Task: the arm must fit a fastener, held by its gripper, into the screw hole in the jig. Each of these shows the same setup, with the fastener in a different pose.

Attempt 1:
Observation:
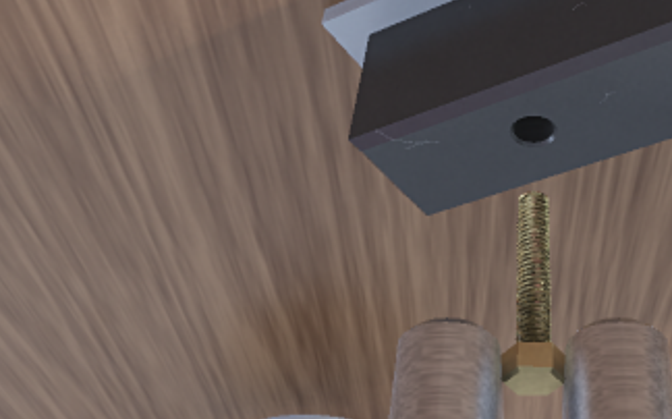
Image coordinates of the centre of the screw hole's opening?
(533, 131)
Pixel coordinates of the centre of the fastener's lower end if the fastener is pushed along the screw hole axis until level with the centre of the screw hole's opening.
(533, 131)

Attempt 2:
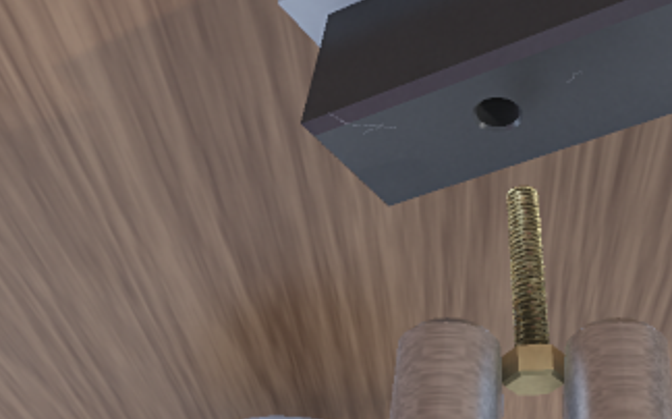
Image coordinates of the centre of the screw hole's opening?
(497, 115)
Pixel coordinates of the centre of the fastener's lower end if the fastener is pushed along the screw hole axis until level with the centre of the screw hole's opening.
(522, 144)

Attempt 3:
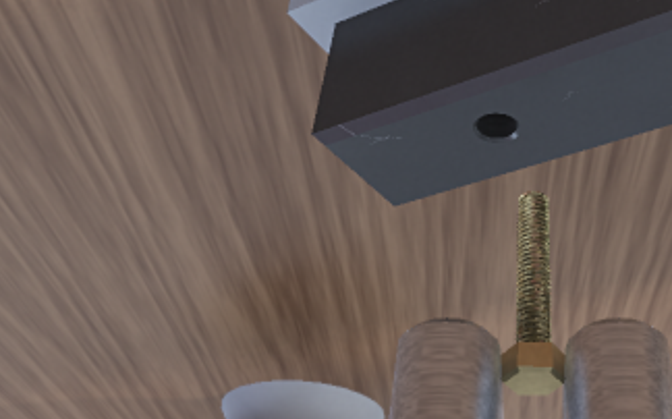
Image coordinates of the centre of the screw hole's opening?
(496, 128)
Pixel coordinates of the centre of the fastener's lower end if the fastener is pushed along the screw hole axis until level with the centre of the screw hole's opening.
(533, 128)

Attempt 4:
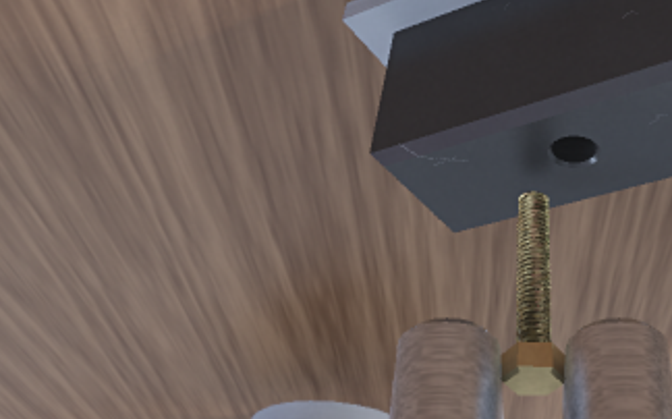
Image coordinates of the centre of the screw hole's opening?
(574, 152)
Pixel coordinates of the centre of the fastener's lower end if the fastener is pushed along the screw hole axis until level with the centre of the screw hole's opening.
(534, 182)

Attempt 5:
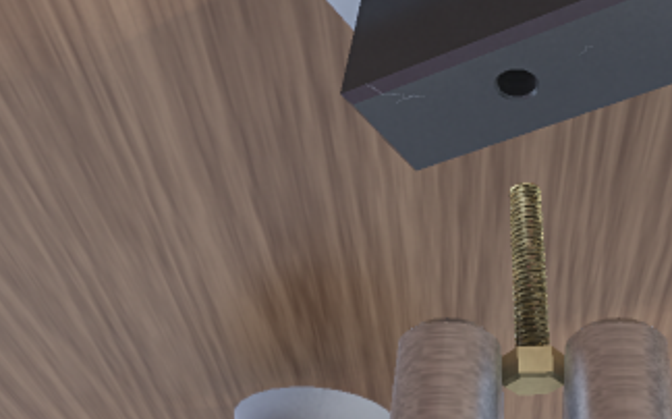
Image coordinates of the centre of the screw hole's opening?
(516, 85)
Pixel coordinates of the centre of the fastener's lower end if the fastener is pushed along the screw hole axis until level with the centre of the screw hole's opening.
(526, 75)

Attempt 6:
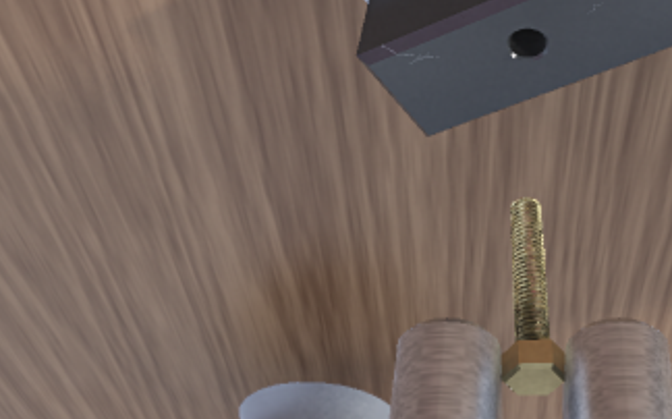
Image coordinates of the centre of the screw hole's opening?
(527, 45)
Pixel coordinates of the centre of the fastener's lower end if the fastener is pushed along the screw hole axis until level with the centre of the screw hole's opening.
(526, 66)

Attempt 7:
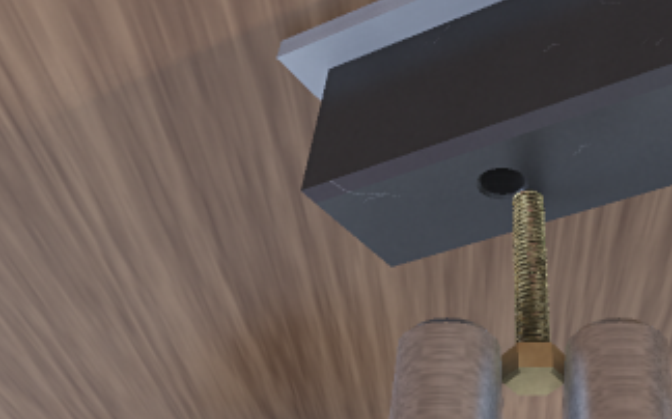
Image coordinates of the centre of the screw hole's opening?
(502, 184)
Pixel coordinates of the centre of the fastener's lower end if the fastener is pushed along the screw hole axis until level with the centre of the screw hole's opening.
(528, 197)

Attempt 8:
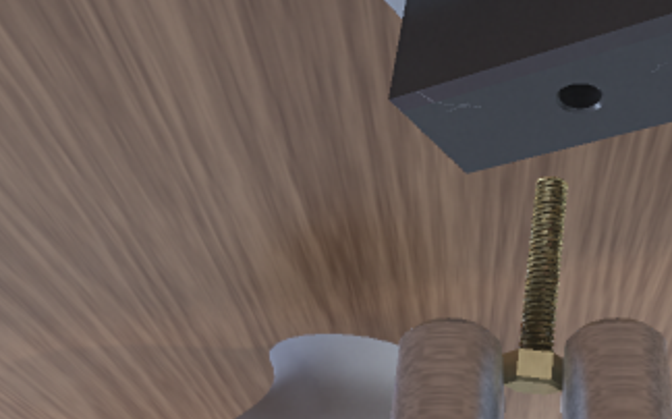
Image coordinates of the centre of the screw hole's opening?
(580, 98)
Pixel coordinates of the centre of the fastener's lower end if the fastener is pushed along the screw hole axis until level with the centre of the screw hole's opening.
(554, 97)
